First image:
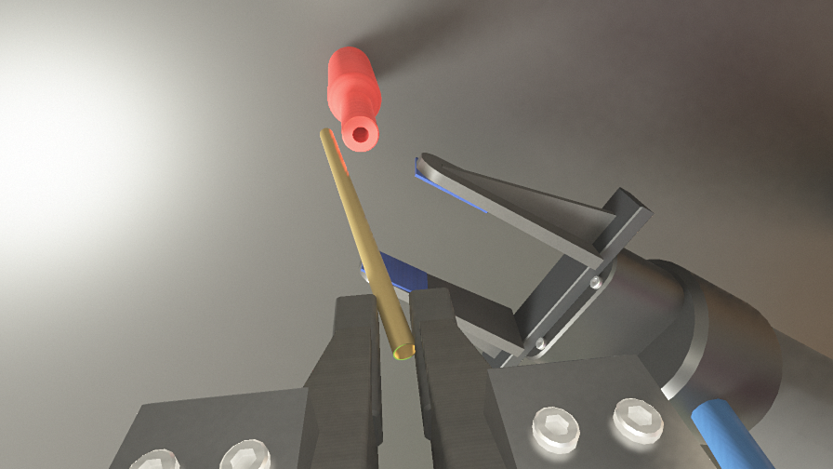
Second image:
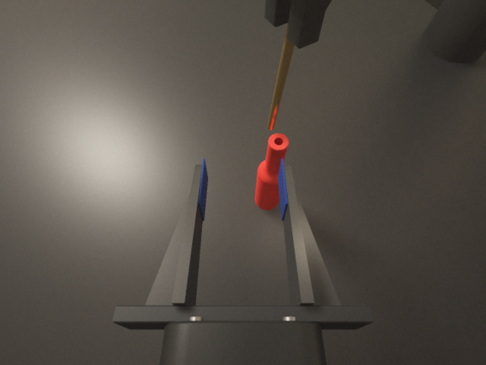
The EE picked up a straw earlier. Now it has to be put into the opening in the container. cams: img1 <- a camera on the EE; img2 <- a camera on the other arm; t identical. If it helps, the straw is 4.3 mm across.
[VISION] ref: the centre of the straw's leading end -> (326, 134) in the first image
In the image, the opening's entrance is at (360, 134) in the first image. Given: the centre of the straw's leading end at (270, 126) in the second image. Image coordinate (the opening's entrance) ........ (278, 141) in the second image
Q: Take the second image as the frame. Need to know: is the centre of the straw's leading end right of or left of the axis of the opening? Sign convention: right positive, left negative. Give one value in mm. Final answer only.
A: -6.4

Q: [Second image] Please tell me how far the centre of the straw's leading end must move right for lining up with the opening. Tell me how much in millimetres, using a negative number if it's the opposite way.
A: 6.4

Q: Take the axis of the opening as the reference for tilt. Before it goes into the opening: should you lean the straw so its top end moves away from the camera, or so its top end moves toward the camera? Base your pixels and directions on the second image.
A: away

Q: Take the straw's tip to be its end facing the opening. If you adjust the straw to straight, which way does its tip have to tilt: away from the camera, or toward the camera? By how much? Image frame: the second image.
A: Toward the camera, 9 degrees

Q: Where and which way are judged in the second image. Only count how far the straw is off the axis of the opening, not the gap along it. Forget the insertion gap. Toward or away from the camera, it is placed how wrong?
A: Too far away from the camera

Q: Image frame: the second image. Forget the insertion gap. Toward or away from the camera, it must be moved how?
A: Toward the camera
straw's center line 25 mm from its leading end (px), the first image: (339, 169)
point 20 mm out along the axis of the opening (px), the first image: (364, 158)
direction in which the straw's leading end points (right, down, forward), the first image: [-0.31, -0.59, 0.75]
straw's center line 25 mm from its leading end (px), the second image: (275, 105)
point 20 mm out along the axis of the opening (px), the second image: (282, 121)
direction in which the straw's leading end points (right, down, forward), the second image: [0.00, 0.26, 0.96]
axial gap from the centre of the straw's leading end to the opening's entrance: 0.5 mm
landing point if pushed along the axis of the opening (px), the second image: (270, 127)
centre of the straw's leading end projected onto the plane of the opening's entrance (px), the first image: (326, 133)

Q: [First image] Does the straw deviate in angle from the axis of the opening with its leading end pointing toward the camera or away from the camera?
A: toward
